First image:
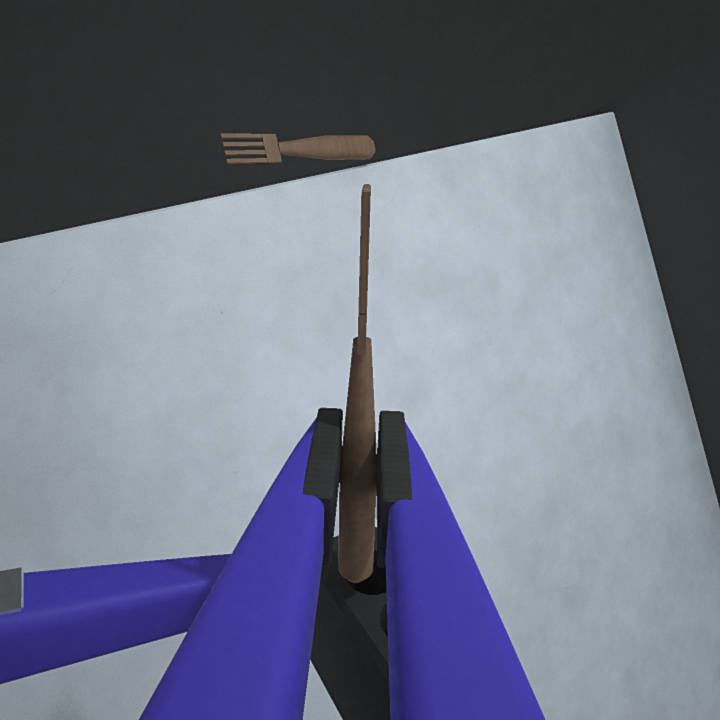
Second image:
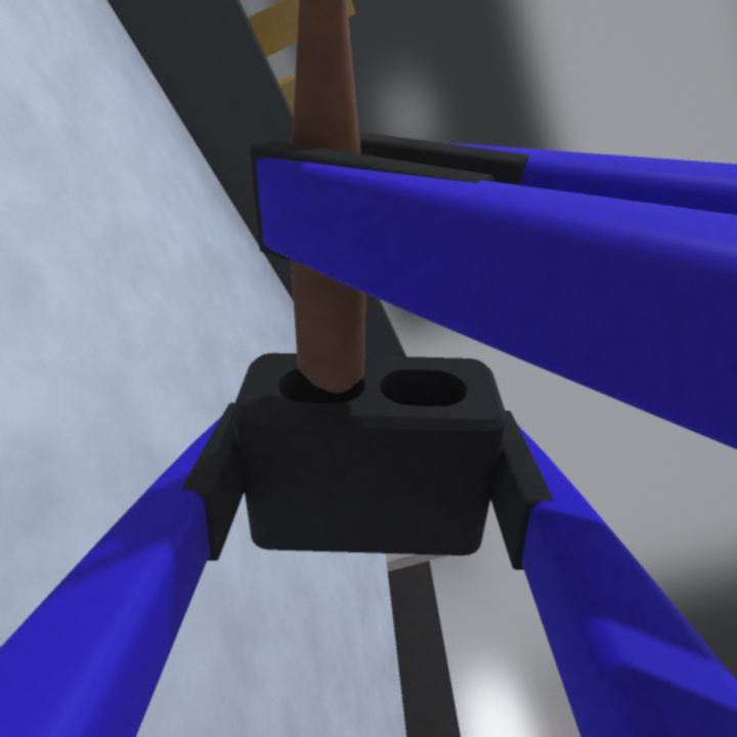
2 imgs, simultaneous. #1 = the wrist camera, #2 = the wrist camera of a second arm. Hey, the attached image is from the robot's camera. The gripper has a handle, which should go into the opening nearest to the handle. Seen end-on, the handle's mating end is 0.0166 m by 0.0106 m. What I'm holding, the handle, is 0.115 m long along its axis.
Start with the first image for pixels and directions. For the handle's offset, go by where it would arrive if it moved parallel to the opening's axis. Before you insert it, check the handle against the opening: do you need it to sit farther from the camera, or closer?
Farther
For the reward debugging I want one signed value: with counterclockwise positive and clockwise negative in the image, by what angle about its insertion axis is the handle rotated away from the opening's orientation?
-32°
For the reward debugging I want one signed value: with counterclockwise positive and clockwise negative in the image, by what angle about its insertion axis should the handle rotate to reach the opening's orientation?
32°
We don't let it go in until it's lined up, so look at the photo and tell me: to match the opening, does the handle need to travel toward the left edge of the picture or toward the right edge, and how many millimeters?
Toward the right edge, 3.4 mm
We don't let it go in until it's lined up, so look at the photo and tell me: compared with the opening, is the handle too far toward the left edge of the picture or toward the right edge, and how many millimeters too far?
Toward the left edge, 3.4 mm
